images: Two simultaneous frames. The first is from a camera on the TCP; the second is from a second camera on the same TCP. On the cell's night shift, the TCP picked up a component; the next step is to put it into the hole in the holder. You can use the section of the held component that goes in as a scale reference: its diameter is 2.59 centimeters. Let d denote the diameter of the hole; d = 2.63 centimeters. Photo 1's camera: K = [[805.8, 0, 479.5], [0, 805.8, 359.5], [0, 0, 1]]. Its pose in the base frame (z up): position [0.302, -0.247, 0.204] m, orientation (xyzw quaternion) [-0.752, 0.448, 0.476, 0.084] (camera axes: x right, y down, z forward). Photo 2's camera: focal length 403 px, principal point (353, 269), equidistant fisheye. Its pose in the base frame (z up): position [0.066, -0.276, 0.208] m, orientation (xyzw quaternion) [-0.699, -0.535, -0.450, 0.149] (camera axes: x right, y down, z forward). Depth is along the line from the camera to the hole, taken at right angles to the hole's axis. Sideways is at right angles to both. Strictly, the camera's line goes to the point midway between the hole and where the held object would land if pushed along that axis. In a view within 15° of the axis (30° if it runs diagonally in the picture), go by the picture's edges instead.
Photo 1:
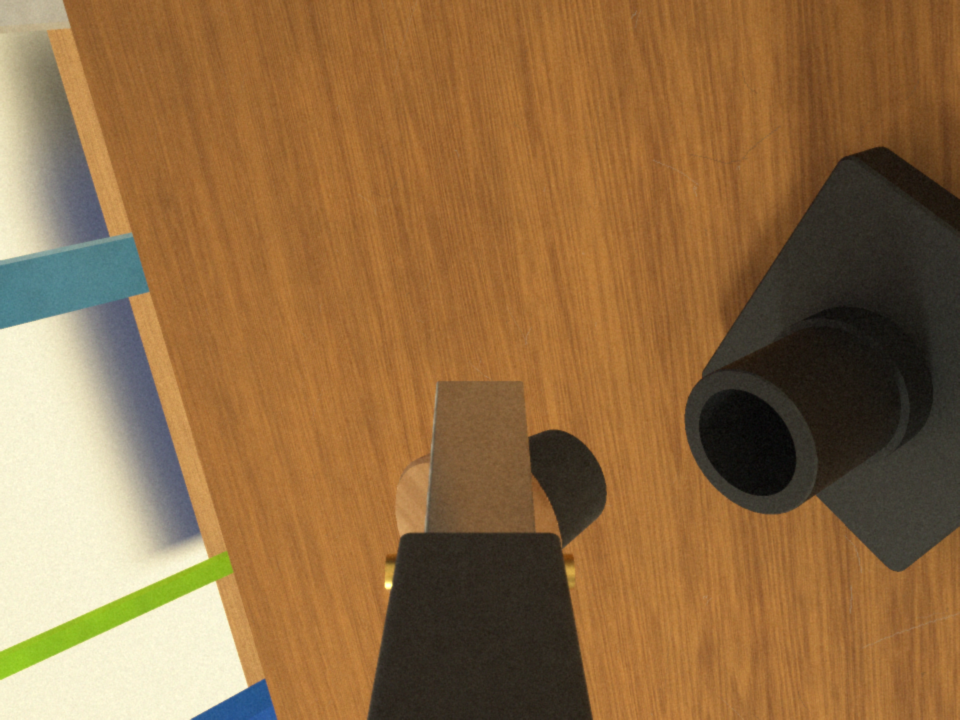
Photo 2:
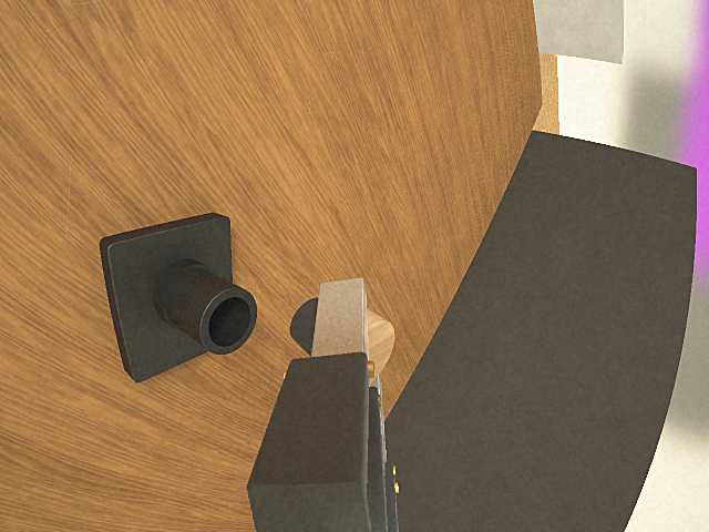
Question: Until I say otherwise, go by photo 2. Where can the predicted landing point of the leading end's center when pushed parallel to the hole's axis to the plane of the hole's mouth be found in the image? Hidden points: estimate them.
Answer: (254, 293)
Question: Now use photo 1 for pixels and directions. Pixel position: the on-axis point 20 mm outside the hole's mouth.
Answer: (688, 475)
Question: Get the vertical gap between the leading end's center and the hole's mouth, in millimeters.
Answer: 38.2
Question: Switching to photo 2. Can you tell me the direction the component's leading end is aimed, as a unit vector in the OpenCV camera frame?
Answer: [-0.72, -0.40, 0.57]
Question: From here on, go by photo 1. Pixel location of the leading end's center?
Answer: (565, 477)
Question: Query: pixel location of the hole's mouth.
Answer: (744, 442)
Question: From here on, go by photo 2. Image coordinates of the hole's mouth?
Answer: (230, 322)
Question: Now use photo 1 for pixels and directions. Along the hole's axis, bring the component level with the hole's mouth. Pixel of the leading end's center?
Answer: (678, 419)
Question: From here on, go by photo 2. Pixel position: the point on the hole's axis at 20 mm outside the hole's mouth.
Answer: (256, 337)
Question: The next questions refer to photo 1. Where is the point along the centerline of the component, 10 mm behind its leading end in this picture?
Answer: (536, 494)
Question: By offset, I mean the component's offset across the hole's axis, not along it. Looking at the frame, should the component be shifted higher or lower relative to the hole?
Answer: Lower
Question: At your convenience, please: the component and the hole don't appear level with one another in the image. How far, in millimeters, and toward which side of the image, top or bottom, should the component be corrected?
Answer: Toward the bottom, 12.4 mm
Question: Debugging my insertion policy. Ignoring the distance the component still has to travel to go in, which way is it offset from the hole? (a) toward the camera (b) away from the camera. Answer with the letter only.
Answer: b
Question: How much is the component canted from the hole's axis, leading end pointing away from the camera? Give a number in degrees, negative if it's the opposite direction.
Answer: +8
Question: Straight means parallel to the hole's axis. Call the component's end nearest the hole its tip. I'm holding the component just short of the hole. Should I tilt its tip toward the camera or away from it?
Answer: Toward the camera.
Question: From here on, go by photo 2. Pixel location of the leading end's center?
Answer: (309, 320)
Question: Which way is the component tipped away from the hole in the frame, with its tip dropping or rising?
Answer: rising
